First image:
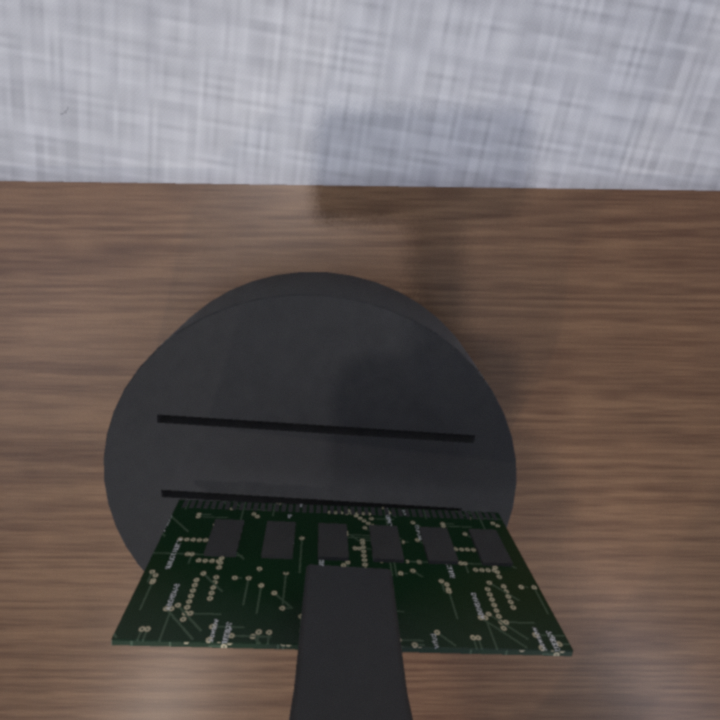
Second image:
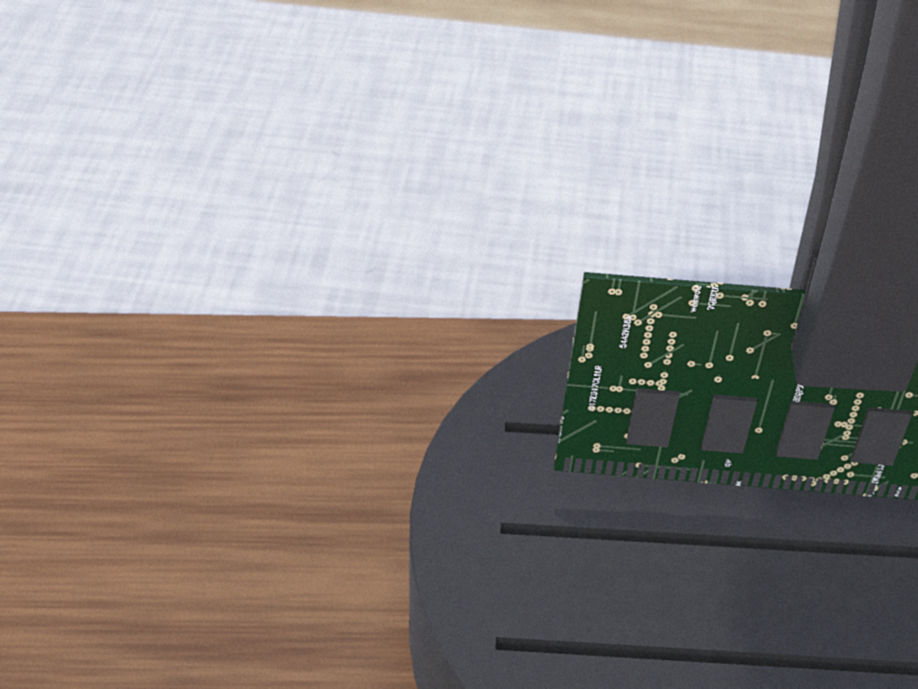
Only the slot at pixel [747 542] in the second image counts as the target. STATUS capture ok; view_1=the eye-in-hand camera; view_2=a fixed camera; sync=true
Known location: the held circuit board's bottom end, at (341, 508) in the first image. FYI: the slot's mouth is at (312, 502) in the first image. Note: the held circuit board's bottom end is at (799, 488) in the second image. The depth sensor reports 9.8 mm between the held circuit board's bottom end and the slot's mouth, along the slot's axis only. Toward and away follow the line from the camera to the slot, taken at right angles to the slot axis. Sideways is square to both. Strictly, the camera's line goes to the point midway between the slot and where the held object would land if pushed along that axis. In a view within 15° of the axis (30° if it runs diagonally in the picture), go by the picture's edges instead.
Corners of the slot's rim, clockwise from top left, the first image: (165, 489), (458, 507), (456, 515), (165, 497)
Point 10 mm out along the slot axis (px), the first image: (310, 523)
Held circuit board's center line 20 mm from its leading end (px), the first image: (343, 554)
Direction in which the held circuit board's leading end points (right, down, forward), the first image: [-0.04, -0.28, 0.96]
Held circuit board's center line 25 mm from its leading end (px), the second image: (829, 394)
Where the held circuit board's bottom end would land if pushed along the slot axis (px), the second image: (790, 520)
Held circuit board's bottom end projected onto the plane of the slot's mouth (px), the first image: (341, 488)
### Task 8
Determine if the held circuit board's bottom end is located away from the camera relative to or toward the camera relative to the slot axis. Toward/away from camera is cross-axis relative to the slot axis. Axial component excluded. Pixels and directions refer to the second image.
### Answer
Away
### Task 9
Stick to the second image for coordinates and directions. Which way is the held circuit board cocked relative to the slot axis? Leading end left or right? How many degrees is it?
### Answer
Left, 1°
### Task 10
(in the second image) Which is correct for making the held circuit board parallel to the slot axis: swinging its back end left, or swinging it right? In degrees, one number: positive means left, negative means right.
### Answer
+1
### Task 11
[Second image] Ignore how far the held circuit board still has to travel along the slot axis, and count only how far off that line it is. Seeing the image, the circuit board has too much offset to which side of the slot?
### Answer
The right
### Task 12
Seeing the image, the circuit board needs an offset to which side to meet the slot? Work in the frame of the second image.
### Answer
The left
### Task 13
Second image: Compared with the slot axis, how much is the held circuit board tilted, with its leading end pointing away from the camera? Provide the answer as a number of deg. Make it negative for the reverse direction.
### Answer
-3
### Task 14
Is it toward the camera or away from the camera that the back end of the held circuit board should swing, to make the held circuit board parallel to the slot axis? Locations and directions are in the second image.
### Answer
Toward
